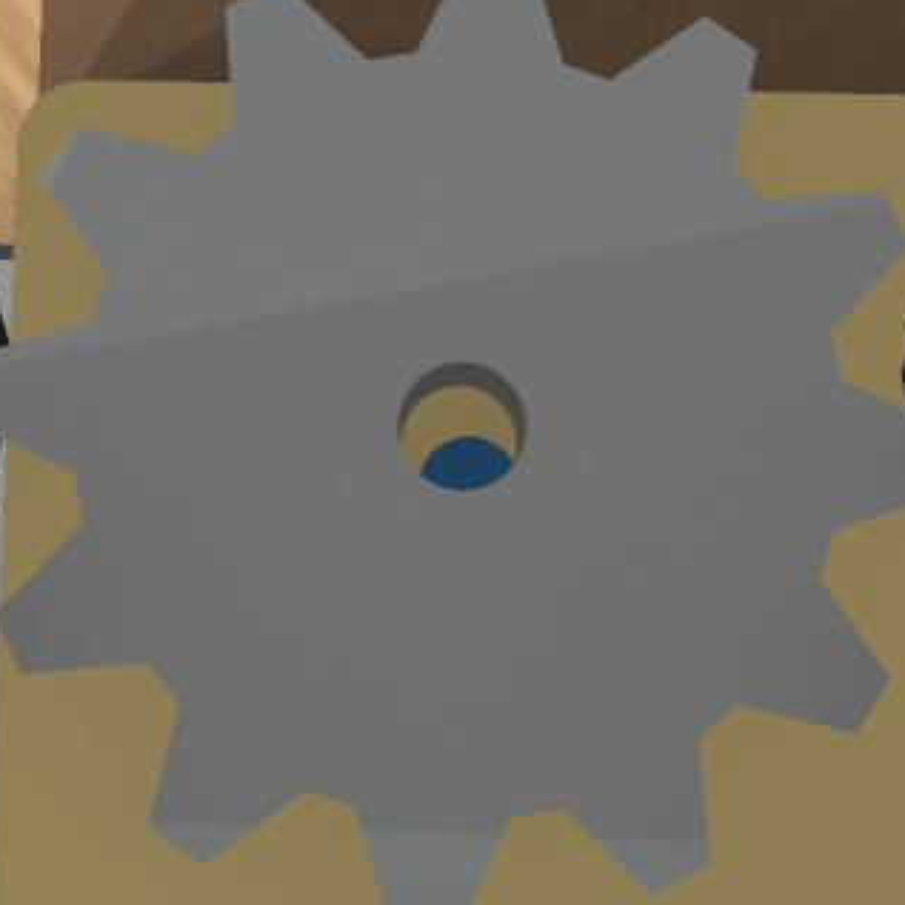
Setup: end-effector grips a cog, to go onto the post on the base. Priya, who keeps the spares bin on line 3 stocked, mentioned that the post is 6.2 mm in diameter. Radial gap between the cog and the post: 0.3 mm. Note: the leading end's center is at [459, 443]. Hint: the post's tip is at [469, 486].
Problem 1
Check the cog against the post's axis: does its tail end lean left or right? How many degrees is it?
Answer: 0 degrees
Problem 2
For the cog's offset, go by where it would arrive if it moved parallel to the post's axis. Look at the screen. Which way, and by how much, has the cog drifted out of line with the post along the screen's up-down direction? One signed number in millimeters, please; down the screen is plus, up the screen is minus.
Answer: -2 mm
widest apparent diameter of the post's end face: 61 px
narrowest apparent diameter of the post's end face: 60 px
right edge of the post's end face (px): [499, 486]
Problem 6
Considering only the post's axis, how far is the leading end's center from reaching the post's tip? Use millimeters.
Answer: Unclear when looking along the axis: roughly 0 to 6 mm. A side view would settle it.
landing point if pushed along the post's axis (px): [458, 445]
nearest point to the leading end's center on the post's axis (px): [470, 484]
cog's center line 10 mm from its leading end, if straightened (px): [461, 429]
